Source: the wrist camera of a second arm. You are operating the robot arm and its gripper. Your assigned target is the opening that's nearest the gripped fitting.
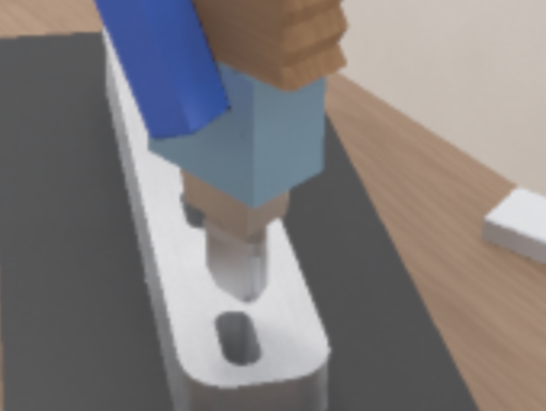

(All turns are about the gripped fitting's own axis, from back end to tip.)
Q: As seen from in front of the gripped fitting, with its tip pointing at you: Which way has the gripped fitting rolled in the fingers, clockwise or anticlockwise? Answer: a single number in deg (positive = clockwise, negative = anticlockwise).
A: -12
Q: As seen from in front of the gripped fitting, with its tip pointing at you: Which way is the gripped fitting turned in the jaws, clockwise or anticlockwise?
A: anticlockwise
